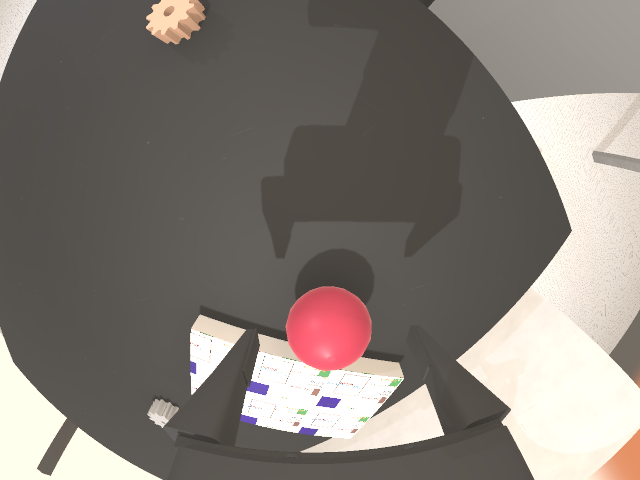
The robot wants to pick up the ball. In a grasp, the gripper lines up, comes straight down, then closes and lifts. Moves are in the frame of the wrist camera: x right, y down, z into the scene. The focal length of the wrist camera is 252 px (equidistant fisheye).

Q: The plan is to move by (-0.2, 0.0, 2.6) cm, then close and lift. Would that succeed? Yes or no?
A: Yes
